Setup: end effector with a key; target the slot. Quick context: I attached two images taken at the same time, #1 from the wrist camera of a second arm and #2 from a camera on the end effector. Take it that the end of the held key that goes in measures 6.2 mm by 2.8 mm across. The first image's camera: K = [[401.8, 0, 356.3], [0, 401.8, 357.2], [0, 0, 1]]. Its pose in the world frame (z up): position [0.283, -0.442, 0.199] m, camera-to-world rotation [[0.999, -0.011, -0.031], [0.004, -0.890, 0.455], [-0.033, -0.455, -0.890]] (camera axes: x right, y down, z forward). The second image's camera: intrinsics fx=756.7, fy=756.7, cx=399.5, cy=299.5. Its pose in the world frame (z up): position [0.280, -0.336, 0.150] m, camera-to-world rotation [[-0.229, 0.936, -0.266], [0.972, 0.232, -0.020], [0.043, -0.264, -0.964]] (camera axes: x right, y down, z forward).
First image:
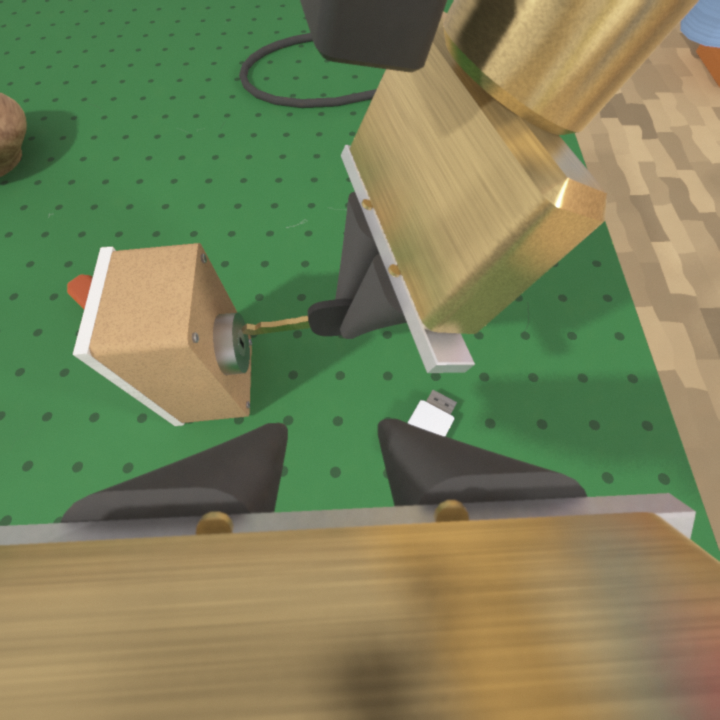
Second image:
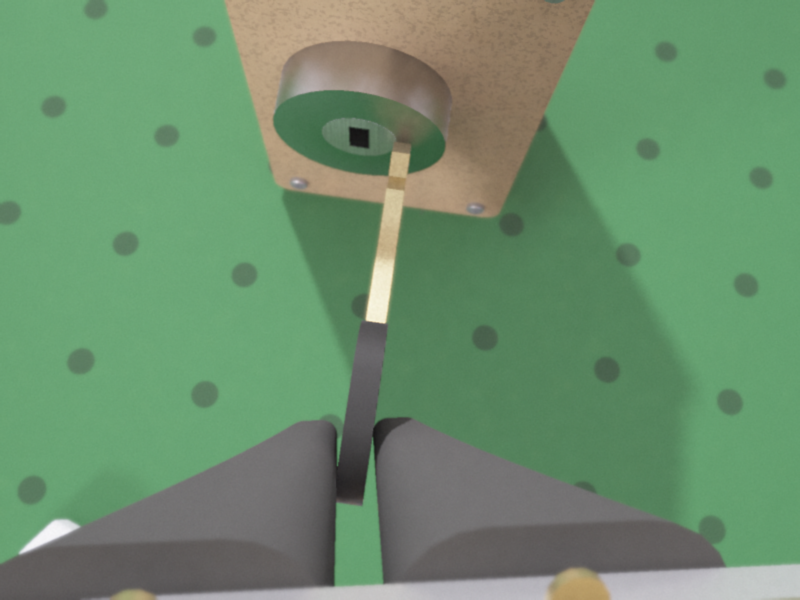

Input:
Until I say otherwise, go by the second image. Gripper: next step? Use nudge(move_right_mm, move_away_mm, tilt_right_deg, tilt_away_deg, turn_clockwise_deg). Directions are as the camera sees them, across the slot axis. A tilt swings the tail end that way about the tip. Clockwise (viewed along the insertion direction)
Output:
nudge(-7.1, 0.1, 0, 3, 0)
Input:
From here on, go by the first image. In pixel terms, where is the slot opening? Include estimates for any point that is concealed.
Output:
(241, 343)
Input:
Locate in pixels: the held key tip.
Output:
(242, 330)
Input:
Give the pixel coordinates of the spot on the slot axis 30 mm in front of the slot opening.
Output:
(306, 336)
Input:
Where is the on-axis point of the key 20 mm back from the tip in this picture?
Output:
(284, 325)
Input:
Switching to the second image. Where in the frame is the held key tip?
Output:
(402, 145)
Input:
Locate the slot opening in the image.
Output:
(359, 137)
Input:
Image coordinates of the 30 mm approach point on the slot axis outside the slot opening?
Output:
(330, 315)
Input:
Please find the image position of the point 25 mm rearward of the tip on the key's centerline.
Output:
(380, 289)
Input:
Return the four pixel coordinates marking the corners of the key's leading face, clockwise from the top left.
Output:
(394, 141), (411, 144), (410, 149), (393, 147)
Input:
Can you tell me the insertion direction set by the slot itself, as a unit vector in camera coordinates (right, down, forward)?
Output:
[0.13, -0.95, 0.27]
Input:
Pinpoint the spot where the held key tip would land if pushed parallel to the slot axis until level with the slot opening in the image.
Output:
(402, 144)
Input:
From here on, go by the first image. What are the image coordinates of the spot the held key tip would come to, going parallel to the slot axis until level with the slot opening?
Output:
(242, 330)
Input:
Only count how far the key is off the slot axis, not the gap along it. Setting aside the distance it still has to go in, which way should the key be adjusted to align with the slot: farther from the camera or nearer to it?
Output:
Nearer
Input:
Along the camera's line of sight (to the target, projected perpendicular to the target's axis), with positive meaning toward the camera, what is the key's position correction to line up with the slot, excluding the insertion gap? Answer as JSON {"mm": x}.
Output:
{"mm": 4}
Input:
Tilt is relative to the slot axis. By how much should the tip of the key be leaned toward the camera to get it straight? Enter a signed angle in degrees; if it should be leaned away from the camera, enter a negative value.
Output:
2°
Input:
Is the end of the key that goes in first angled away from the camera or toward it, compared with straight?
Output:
away
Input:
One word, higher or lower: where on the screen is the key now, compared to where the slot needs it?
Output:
higher
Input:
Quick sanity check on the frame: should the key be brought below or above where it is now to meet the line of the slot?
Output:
Below
